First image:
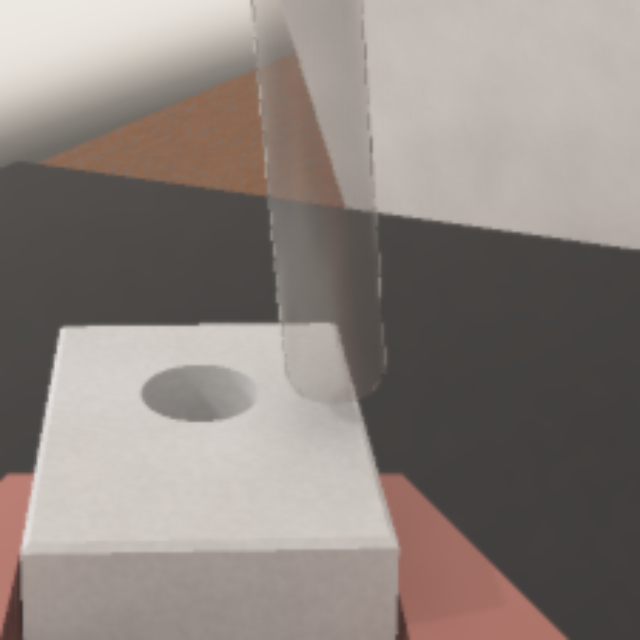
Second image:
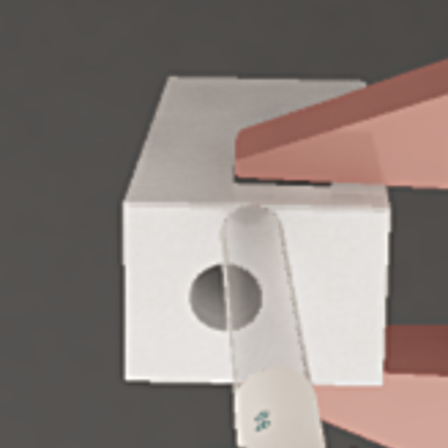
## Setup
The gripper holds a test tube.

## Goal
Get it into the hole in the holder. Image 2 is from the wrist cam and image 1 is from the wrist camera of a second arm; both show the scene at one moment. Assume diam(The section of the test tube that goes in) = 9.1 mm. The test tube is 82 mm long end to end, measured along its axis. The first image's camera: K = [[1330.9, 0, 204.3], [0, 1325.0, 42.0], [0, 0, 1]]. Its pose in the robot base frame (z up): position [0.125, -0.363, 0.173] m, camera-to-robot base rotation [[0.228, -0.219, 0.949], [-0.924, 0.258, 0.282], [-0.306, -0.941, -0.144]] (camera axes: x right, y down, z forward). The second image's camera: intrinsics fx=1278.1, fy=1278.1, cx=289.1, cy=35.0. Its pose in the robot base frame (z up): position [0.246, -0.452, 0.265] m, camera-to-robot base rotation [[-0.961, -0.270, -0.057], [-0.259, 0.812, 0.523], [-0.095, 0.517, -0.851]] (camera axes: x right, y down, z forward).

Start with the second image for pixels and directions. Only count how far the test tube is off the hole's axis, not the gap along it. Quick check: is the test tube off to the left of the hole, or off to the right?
It's off to the right.
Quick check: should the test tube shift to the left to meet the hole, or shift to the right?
It should shift to the left.
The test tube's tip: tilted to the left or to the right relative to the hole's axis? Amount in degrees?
left, 6.3°
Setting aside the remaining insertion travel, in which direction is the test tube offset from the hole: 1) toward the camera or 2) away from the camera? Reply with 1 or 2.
1
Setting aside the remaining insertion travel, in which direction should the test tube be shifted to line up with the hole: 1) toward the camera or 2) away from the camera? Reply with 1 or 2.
2
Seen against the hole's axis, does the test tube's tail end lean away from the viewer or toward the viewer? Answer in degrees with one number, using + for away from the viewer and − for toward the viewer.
5.2
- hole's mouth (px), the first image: [199, 392]
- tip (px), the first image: [335, 376]
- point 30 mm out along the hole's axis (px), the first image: [199, 80]
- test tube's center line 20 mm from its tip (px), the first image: [320, 175]
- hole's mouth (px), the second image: [225, 297]
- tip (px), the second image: [251, 230]
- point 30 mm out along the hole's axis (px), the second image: [213, 402]
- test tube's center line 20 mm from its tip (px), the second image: [261, 304]
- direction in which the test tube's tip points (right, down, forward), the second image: [-0.09, -0.33, 0.94]
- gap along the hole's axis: 3.3 mm
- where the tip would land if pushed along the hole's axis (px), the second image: [252, 221]
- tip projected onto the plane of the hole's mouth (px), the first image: [334, 410]
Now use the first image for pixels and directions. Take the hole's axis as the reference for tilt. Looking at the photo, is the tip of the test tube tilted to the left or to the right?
To the right.
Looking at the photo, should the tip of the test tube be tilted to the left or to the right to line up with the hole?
To the left.
